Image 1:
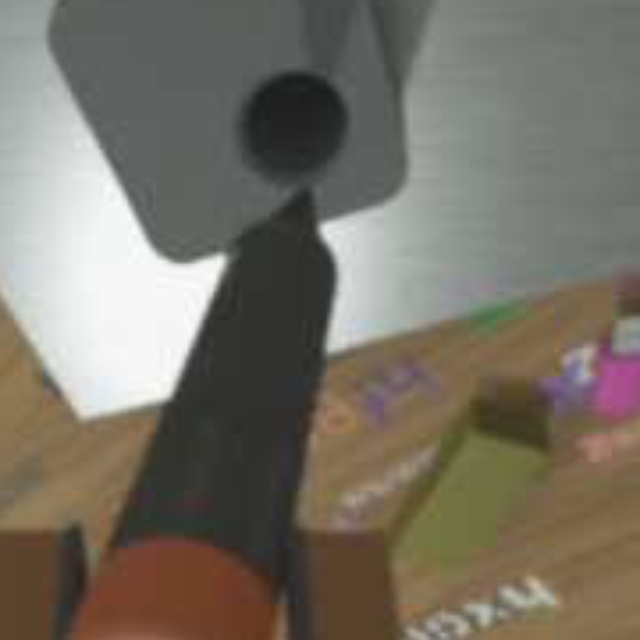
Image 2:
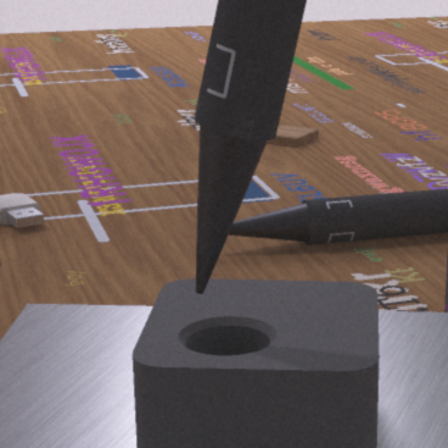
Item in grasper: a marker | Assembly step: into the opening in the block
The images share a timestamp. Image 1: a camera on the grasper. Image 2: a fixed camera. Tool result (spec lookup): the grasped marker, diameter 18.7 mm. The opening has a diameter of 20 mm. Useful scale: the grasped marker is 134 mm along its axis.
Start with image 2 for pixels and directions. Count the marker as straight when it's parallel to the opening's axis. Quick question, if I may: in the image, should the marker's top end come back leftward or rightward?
It should come back 12.7° leftward.

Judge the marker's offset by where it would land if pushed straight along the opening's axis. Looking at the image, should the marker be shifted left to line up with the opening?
No
